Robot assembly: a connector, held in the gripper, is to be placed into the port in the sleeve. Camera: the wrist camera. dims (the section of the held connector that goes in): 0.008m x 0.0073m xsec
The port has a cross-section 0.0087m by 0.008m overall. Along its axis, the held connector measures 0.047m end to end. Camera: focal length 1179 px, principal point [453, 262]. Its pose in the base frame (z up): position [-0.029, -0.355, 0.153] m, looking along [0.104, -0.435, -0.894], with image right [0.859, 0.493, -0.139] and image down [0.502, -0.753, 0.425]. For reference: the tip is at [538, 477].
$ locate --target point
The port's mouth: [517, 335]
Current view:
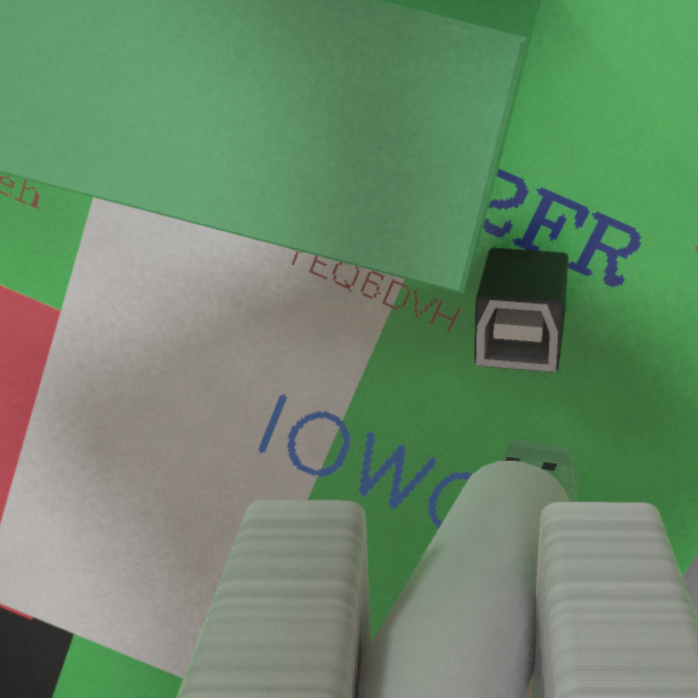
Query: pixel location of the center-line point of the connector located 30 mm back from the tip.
[469, 630]

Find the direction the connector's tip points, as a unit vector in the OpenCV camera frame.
[0.24, -0.21, 0.95]

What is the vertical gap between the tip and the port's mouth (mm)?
40.7 mm

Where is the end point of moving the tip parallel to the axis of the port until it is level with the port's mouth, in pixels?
[562, 292]

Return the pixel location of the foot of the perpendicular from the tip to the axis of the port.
[480, 527]

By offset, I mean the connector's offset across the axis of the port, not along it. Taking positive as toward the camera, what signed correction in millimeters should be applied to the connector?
-7.4 mm

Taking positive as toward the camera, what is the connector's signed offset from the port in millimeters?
+7.4 mm

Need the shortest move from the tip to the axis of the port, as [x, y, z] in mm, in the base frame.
[-1.5, -8.7, 0.0]

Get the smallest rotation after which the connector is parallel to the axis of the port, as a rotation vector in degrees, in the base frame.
[8, 12, 0]

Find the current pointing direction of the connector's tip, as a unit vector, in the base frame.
[0.20, -0.14, -0.97]

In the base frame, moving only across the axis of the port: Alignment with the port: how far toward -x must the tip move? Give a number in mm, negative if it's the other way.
1.5

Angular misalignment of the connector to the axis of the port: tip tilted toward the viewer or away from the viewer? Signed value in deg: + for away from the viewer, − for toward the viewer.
12

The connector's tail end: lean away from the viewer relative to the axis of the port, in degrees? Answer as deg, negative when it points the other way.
-12

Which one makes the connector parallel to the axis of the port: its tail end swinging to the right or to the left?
right

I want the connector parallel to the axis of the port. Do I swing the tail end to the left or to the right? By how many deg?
right, 7°
